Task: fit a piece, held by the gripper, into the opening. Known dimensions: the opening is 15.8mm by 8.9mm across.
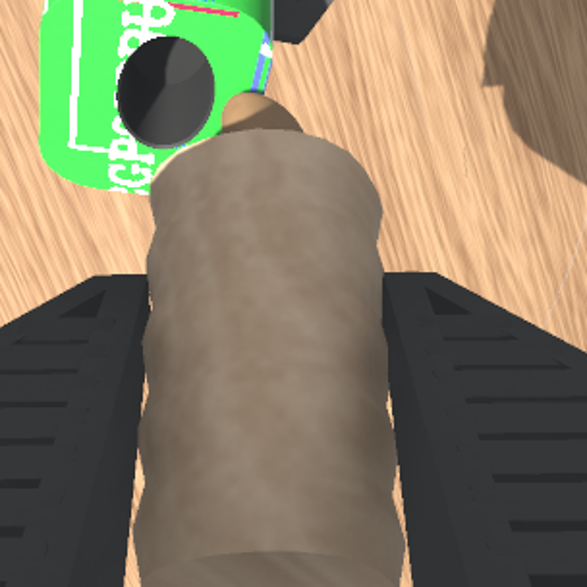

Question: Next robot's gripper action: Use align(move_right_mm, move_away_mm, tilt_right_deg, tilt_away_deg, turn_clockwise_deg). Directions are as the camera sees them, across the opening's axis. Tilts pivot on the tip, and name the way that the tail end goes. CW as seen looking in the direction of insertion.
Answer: align(-10.1, -3.7, -1, -2, 32)

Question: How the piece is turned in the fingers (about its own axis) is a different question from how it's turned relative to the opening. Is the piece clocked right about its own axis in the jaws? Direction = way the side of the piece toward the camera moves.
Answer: no
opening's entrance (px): [165, 96]
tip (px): [267, 134]
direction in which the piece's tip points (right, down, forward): [-0.02, -0.88, 0.48]
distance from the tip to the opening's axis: 10.8 mm
